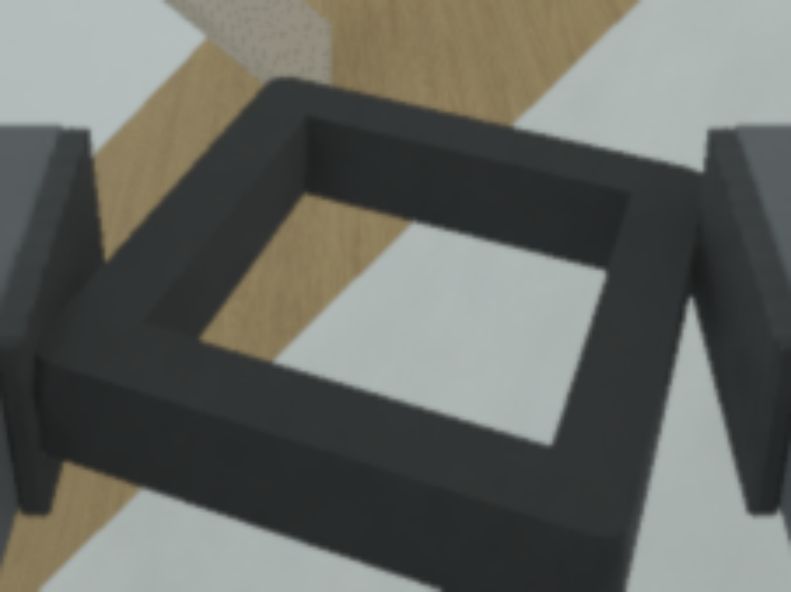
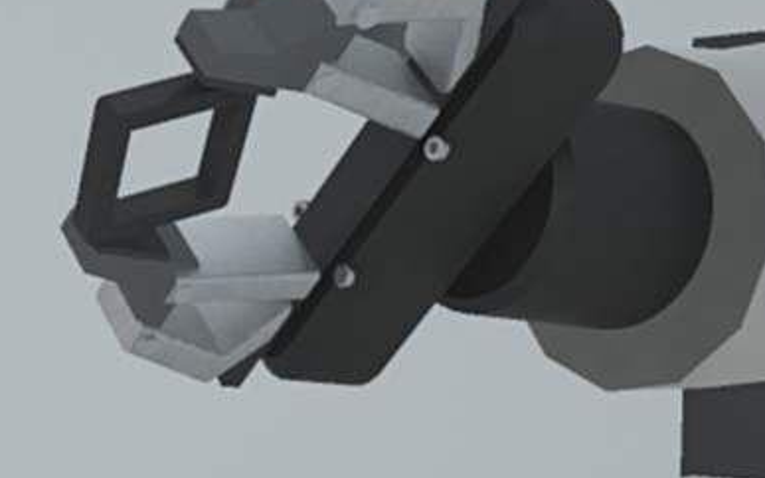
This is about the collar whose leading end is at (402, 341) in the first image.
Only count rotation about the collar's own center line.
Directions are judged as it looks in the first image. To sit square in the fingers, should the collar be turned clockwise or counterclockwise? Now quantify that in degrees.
counterclockwise, 19°

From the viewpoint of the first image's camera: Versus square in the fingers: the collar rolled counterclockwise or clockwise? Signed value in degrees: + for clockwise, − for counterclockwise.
19

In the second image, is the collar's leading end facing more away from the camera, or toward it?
toward

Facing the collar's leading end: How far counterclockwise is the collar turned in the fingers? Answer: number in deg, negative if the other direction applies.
19
